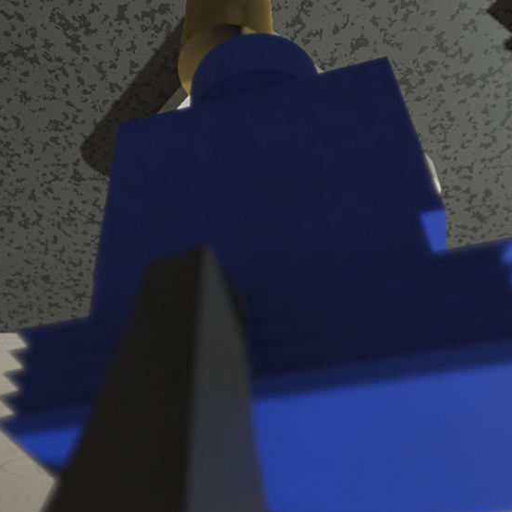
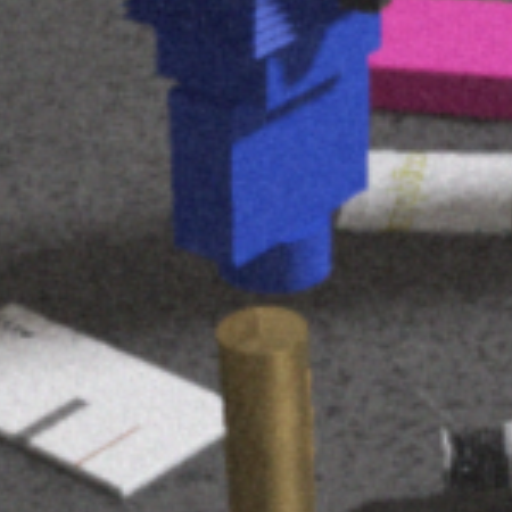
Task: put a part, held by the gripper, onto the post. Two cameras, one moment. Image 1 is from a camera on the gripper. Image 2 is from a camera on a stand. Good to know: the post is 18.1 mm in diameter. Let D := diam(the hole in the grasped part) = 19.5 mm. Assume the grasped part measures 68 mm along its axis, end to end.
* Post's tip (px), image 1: (226, 69)
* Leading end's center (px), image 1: (254, 93)
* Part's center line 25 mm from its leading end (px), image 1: (263, 188)
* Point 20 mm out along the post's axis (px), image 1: (224, 133)
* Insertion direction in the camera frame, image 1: [0.04, -0.74, 0.67]
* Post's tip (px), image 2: (262, 330)
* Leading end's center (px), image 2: (273, 267)
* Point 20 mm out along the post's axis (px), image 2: (257, 242)
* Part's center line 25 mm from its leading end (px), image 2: (271, 153)
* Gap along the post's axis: 11 mm
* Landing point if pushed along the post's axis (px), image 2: (276, 317)
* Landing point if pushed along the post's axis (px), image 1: (253, 59)
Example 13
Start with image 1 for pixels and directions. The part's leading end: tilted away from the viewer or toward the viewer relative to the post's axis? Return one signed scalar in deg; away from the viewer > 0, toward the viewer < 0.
0
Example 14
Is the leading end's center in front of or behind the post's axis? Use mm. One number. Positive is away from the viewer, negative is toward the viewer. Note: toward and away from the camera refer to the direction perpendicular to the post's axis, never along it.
-2
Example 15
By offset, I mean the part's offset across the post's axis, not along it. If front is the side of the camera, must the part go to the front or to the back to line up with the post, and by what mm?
To the back, 2 mm.
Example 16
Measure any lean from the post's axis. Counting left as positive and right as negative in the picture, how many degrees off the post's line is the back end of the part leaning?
-2°
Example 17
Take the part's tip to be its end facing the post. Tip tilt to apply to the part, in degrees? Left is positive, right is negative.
-2°
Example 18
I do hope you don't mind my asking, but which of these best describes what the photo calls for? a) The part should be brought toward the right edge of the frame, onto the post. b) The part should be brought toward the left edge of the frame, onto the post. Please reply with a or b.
b
